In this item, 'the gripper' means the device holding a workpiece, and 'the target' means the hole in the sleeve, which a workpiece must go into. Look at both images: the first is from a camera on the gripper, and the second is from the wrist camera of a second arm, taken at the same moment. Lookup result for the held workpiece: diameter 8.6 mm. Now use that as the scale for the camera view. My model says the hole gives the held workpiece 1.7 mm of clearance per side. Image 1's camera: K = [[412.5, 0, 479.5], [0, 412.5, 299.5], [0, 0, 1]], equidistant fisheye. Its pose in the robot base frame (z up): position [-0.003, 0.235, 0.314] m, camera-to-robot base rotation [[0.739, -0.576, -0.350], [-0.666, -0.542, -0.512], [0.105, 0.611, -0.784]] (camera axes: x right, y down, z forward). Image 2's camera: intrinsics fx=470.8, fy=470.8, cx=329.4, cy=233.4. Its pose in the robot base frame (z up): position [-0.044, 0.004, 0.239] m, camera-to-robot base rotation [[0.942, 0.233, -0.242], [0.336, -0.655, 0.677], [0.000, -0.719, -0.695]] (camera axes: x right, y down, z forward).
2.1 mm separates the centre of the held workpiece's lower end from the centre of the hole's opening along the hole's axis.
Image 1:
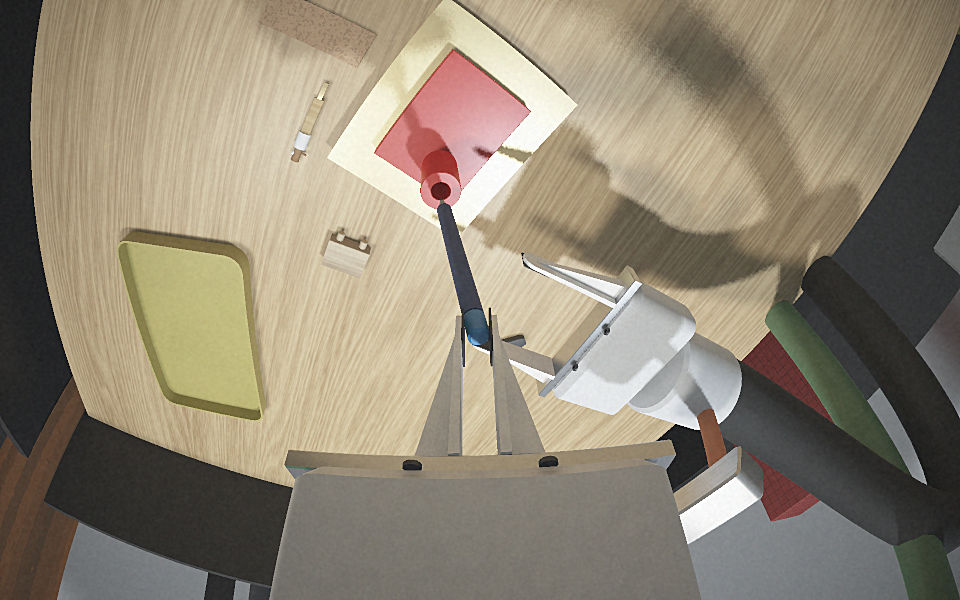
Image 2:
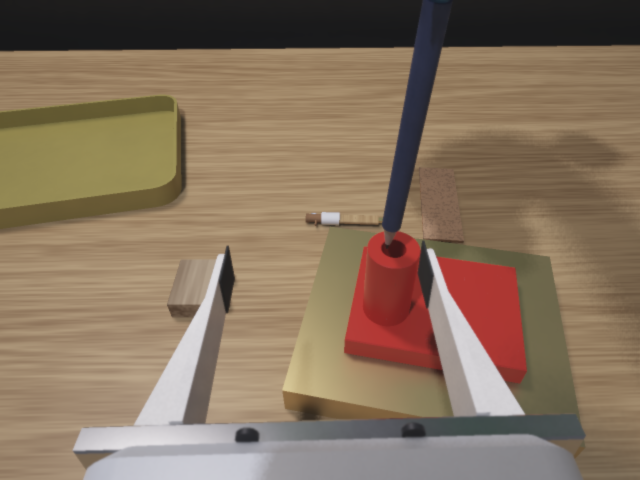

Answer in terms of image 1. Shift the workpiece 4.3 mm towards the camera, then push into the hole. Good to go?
No. Swing the workpiece's rear end 5 degrees left, pivoting on its leading end. Then make that move, and push it straight in.
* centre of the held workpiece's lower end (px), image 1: (441, 199)
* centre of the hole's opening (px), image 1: (440, 191)
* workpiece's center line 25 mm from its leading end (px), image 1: (446, 216)
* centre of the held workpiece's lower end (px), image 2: (386, 248)
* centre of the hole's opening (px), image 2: (393, 248)
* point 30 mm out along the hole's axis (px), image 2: (400, 199)
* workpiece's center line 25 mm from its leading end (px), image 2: (394, 210)
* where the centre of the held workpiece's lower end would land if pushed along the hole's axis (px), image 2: (386, 251)
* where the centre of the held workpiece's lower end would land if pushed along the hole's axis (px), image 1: (441, 197)
